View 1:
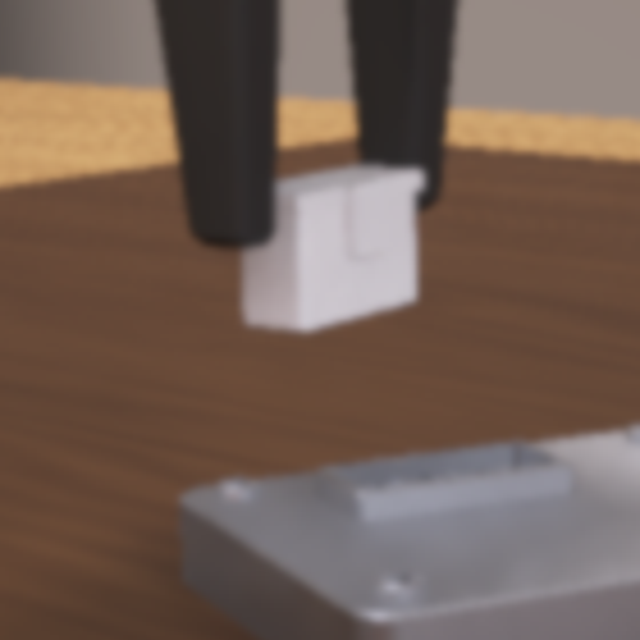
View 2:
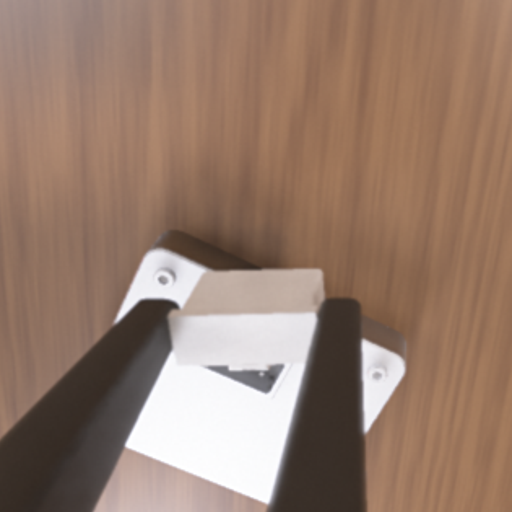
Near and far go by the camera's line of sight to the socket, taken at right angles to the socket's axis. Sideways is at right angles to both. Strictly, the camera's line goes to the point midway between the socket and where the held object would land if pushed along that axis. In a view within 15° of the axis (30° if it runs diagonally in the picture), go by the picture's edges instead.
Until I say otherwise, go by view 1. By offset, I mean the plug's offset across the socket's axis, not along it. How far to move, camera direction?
23 mm toward the camera.
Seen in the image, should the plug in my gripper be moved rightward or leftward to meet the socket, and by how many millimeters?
Rightward, 11 mm
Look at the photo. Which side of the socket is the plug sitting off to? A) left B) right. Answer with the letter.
A
